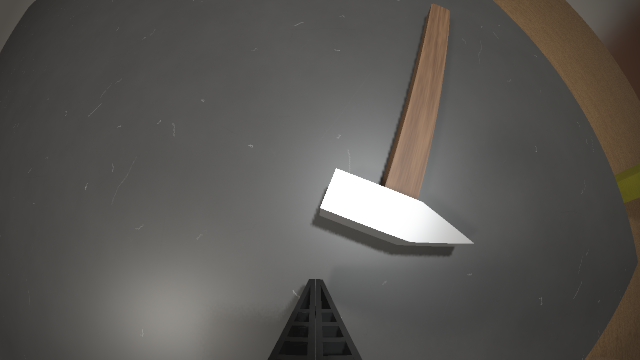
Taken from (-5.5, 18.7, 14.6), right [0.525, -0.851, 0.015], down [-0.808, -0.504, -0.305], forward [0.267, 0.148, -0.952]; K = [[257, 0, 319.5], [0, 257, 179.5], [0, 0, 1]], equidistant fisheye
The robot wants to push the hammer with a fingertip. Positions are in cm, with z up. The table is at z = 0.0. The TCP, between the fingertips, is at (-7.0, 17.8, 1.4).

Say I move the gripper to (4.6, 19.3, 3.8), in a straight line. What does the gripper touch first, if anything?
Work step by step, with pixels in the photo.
Path of the gripper's tip: (315, 294) to (402, 87)
Height above the table: 1.4 cm to 3.8 cm
After 4.0 cm, a finger hits the hammer at (355, 221).
Answer: The hammer

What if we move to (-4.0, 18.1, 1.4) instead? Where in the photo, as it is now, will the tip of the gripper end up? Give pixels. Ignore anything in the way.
(341, 240)

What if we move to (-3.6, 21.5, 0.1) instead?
(291, 206)
